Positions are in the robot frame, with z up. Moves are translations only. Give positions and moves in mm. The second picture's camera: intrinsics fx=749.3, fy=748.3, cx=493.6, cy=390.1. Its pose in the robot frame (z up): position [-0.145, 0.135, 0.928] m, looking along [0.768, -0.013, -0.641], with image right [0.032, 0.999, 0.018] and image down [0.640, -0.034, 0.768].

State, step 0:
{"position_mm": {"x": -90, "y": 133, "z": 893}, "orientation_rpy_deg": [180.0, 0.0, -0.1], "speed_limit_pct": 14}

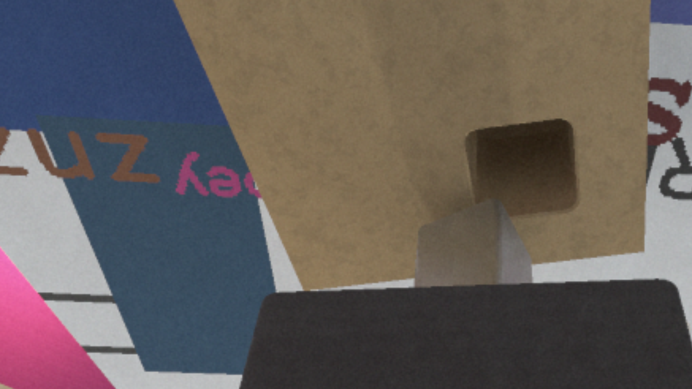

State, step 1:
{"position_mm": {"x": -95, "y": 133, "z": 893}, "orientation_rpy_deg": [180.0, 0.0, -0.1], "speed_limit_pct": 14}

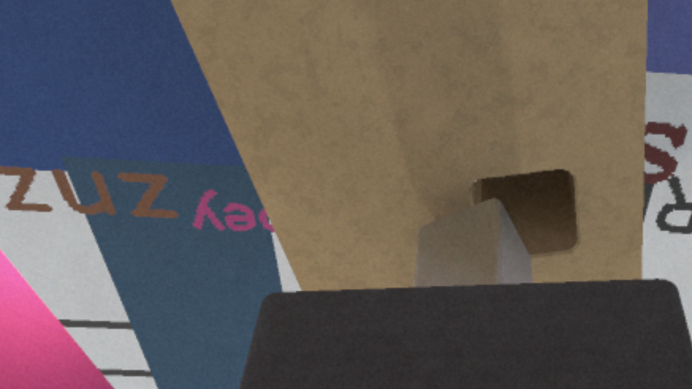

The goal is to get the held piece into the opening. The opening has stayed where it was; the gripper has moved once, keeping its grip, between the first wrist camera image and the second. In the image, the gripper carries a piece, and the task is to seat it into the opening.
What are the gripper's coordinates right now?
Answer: {"x": -95, "y": 133, "z": 893}

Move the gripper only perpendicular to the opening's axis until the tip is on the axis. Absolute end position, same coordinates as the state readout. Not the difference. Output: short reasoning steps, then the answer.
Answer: Now at {"x": -95, "y": 133, "z": 893}
Move by {"x": -1, "y": 5, "z": 0}
x: -95 - 1 = -96
y: 133 + 5 = 138
z: 893 + 0 = 893
Final answer: {"x": -96, "y": 138, "z": 893}

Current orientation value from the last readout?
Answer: [180.0, 0.0, -0.1]

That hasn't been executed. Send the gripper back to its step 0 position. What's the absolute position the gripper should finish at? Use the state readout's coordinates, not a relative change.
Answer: {"x": -90, "y": 133, "z": 893}
